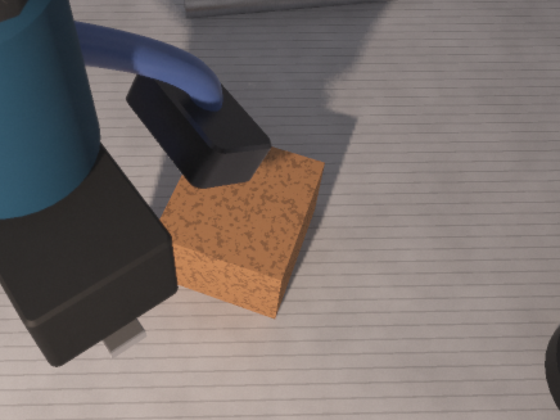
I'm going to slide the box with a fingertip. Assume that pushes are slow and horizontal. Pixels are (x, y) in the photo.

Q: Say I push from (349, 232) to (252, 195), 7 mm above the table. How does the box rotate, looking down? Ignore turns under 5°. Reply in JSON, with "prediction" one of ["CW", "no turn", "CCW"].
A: {"prediction": "CCW"}
